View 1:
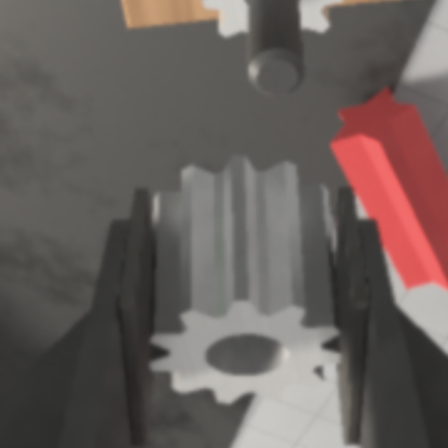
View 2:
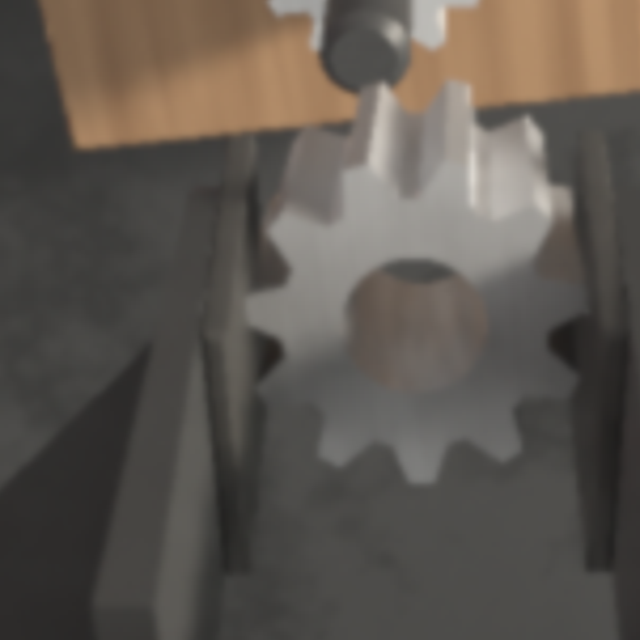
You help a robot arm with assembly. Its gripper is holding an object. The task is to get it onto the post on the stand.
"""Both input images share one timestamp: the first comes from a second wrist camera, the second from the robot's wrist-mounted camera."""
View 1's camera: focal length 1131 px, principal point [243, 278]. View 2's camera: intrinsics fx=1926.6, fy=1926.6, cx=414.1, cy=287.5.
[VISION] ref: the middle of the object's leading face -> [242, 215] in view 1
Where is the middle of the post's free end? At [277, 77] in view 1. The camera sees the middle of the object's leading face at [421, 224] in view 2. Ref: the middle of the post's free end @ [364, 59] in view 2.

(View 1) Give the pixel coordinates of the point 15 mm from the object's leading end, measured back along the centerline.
[245, 314]

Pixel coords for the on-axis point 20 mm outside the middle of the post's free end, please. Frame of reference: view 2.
[356, 163]

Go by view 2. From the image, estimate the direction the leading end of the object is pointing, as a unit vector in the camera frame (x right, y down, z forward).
[0.02, -0.35, 0.94]

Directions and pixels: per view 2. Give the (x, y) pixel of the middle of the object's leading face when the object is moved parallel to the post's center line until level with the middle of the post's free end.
[423, 58]

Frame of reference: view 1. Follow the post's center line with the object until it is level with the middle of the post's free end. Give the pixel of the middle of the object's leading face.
[240, 78]

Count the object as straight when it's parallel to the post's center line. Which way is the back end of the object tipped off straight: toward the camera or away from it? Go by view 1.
The back end is tipped away from the camera.

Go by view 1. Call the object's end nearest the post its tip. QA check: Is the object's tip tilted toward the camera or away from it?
The tip is tilted 11° toward the camera.

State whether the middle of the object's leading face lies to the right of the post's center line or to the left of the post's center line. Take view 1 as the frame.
left

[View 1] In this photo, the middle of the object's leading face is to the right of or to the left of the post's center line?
left
